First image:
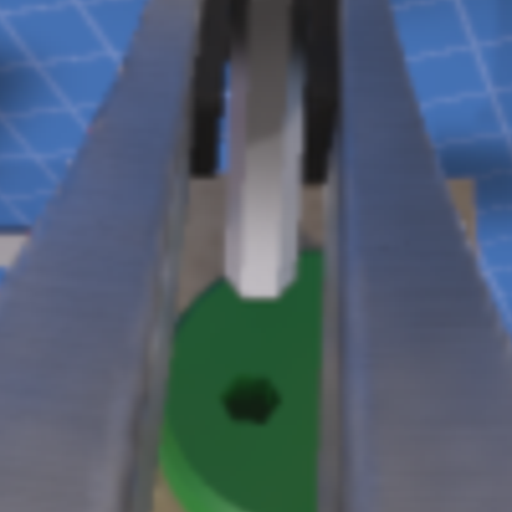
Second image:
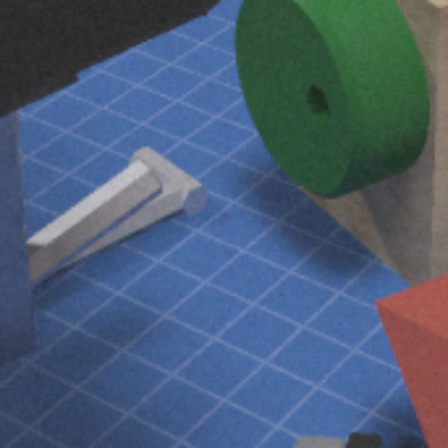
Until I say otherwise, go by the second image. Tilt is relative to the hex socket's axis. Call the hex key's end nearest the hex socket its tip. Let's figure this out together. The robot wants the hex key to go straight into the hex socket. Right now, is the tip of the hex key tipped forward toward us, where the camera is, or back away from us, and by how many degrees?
Forward toward us, 11 degrees.

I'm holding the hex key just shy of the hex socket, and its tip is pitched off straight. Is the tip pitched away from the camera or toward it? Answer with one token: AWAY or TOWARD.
TOWARD

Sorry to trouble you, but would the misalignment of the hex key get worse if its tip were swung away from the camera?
No

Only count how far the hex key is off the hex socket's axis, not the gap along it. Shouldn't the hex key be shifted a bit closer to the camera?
Yes

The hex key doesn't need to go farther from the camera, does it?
No, it doesn't.

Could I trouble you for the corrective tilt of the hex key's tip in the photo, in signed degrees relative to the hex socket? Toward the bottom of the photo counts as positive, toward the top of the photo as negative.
+16°

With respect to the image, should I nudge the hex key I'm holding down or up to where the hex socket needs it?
up

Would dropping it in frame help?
No

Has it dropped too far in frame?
Yes
